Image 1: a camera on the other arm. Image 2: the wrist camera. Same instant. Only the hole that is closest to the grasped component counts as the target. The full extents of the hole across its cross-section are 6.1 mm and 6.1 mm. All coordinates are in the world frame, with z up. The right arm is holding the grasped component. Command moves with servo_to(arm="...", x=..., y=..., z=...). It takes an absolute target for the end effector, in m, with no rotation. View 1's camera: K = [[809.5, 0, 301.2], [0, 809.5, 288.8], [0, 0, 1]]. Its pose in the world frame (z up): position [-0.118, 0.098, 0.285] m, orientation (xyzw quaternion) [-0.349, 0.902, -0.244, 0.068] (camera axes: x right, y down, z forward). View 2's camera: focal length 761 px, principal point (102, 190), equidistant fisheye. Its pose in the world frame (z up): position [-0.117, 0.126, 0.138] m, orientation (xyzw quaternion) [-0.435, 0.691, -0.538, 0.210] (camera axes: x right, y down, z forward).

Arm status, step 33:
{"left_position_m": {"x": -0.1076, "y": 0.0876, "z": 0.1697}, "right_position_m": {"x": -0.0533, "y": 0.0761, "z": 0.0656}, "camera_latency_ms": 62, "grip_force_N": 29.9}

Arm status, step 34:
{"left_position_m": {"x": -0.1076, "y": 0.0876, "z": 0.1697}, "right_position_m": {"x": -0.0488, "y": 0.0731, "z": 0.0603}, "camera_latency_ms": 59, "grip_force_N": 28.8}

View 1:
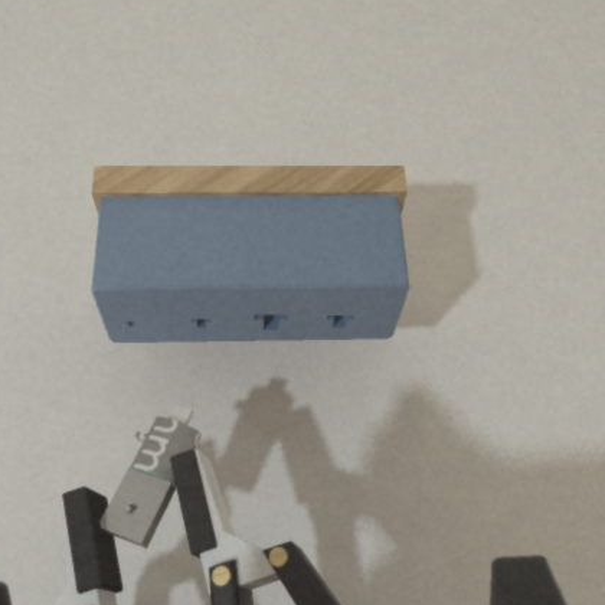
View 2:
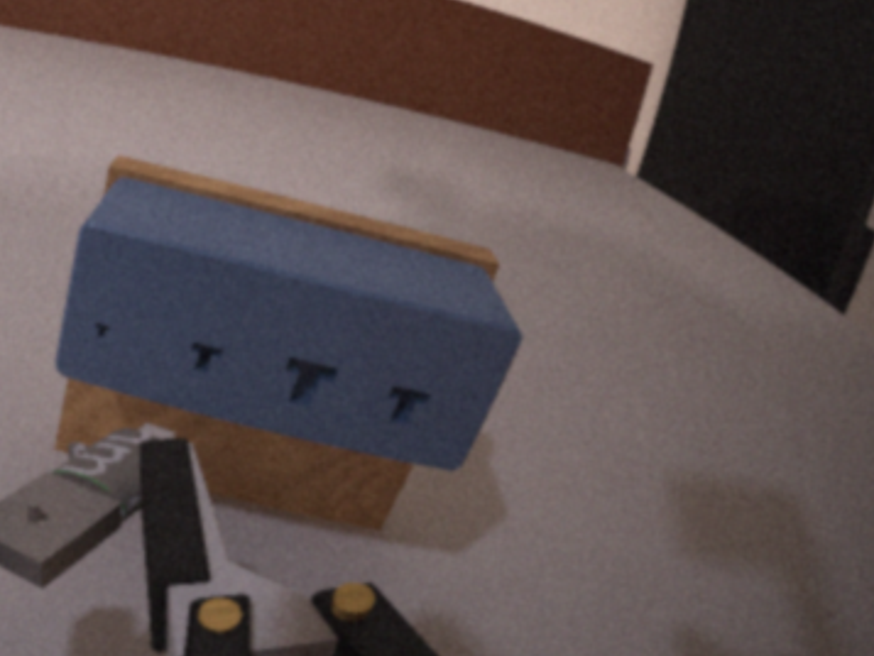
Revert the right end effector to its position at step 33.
servo_to(arm="right", x=-0.0533, y=0.0761, z=0.0656)
